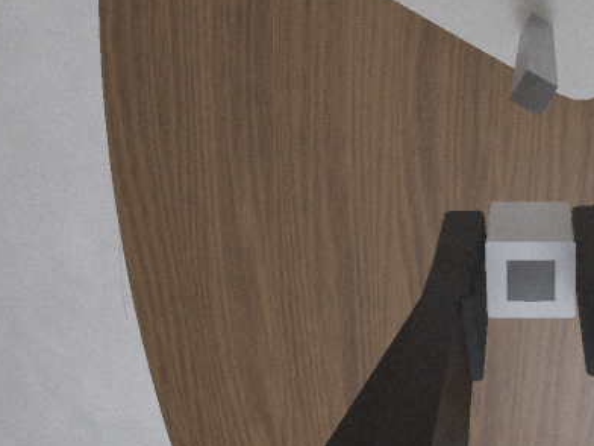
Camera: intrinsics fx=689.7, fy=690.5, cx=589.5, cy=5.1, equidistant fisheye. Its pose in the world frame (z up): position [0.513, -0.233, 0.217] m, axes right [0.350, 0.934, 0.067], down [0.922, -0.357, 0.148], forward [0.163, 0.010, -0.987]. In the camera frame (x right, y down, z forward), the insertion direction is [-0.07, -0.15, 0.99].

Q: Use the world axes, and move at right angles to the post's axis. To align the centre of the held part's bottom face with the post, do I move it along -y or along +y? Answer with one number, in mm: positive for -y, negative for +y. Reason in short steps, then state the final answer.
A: Move right ≈ -0.3 mm, along [0.40, 0.91, 0.00]
Move farther from the camera ≈ -23.7 mm, along [0.91, -0.40, 0.00]
y: -0.3 × 0.91 + -23.7 × -0.4 = 9.2 mm
Answer: -9.2

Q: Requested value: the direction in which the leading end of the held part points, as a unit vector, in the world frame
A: [0.03, -0.03, -1.00]

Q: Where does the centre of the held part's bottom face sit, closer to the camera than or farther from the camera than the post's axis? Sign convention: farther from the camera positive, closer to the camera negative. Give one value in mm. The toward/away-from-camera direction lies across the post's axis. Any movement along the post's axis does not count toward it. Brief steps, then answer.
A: Leading end at (530, 236), post at (533, 93)
Gap along the axis ≈ 8.9 mm
Pushed straight on, it lands at (530, 214)
Its miss has a component of 121.9 px farther from the camera
Scale that way ≈ 5.14 px/mm
Offset = 121.9 / 5.14 = 23.7 mm
Answer: 23.7

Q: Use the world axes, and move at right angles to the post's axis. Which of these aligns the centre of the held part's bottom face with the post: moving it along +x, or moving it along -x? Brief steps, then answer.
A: Move right ≈ -0.3 mm, along [0.40, 0.91, 0.00]
Move farther from the camera ≈ -23.7 mm, along [0.91, -0.40, 0.00]
x: -0.3 × 0.4 + -23.7 × 0.91 = -21.7 mm
Answer: -x

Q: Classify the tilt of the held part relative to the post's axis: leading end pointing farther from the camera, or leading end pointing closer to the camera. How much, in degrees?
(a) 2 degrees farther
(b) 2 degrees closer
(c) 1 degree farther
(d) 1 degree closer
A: a

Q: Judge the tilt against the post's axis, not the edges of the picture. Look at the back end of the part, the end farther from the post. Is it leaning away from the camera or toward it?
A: Toward it

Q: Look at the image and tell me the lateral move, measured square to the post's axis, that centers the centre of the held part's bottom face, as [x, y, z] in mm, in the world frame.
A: [-21.8, 9.3, 0.0]

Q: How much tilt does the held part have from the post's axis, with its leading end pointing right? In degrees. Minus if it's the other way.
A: -1

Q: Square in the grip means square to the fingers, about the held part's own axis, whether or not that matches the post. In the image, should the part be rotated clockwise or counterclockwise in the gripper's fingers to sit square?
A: counterclockwise

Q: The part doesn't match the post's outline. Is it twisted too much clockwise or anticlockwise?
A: anticlockwise

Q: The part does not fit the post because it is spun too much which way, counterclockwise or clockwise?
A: counterclockwise
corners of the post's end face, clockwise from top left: (526, 69), (558, 86), (540, 116), (509, 99)
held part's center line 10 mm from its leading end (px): (530, 262)
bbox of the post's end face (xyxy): [509, 69, 558, 116]
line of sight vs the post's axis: 16 degrees
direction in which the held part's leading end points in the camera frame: [-0.09, -0.11, 0.99]
